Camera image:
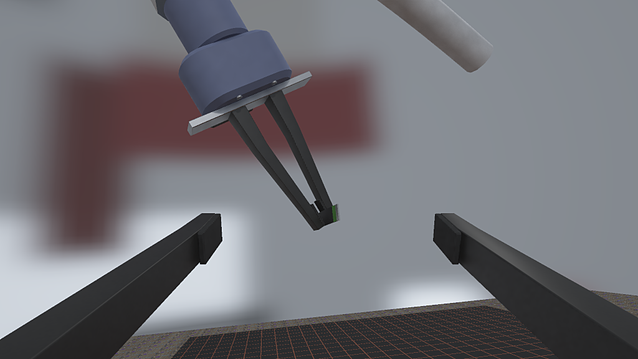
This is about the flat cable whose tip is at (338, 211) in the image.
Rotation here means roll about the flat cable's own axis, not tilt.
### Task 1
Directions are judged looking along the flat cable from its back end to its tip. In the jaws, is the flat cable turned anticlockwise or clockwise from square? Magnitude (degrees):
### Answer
29 deg anticlockwise
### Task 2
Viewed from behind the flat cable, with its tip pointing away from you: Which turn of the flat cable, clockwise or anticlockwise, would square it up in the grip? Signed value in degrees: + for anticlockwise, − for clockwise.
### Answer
-29
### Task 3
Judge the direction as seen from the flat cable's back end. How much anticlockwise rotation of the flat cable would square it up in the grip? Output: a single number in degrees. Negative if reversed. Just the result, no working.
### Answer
-29
